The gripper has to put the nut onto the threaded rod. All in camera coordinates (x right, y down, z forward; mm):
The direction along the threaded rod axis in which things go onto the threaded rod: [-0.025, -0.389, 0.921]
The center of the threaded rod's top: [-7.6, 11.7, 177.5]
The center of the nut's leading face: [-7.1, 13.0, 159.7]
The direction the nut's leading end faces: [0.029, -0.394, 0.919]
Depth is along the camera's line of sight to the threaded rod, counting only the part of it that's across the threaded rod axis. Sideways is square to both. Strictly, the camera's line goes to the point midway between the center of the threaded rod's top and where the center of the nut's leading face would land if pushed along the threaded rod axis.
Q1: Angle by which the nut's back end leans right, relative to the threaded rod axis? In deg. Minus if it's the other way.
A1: -3
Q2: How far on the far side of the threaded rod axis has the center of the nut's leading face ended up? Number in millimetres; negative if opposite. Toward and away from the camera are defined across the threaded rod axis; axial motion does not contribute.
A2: -5.8
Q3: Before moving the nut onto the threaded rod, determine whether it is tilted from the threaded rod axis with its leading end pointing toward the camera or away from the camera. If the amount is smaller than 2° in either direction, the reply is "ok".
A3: ok
